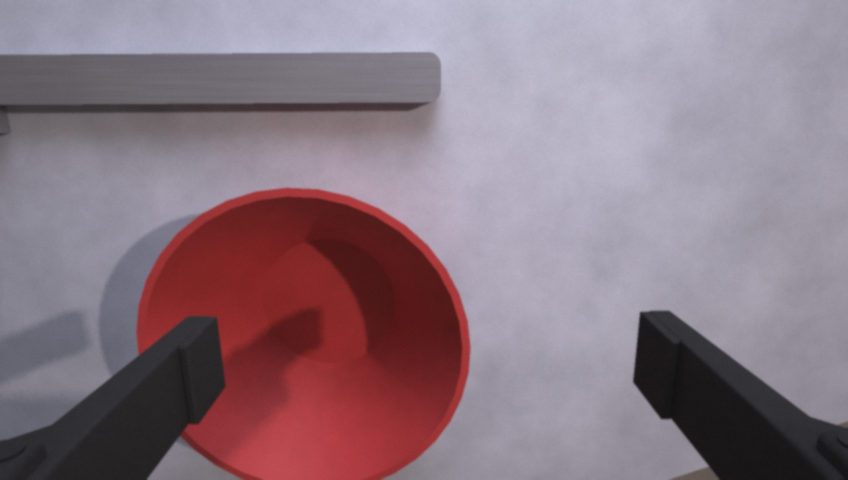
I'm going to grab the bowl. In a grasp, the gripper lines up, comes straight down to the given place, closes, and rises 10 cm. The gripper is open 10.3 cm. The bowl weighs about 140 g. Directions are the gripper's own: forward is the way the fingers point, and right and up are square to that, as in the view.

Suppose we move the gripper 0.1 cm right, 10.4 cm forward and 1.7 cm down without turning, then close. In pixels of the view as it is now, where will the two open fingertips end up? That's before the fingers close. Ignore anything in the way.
(317, 280) and (543, 278)

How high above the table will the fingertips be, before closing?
3.5 cm

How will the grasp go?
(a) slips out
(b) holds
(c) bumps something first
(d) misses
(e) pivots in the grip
e
